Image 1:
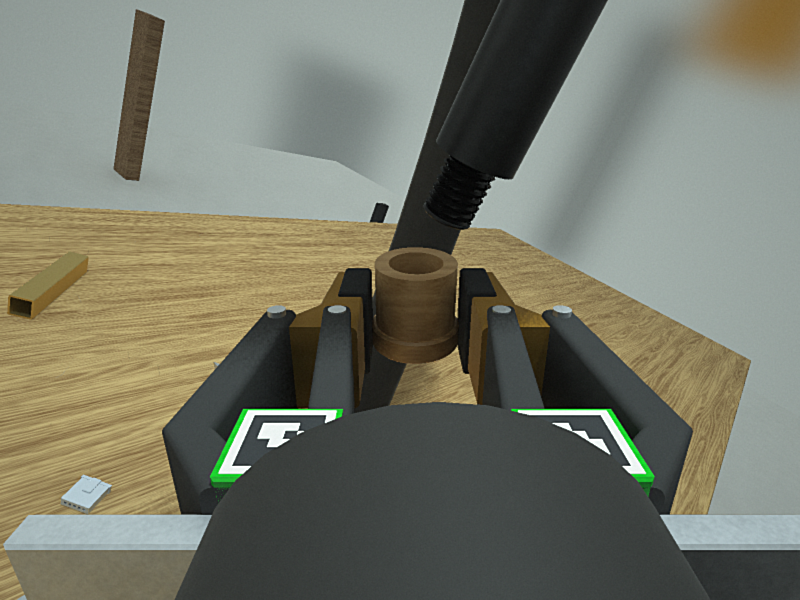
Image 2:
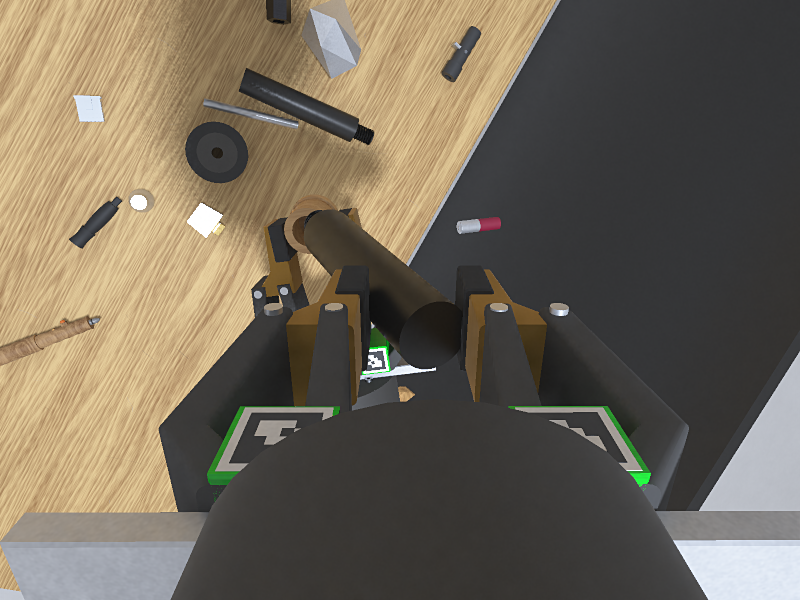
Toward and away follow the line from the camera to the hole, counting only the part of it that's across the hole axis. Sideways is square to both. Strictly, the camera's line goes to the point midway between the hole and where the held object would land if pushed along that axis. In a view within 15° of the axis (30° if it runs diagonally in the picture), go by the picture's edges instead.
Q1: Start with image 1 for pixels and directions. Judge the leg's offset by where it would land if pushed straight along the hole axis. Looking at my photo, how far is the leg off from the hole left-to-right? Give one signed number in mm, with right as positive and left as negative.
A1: +8.6 mm

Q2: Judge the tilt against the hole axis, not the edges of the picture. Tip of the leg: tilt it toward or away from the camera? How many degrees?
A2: Toward, 2.5°

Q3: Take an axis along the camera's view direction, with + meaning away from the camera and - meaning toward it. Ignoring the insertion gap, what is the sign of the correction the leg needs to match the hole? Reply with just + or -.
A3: -

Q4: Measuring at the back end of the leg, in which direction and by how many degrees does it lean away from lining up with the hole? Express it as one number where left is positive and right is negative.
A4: -23.0°
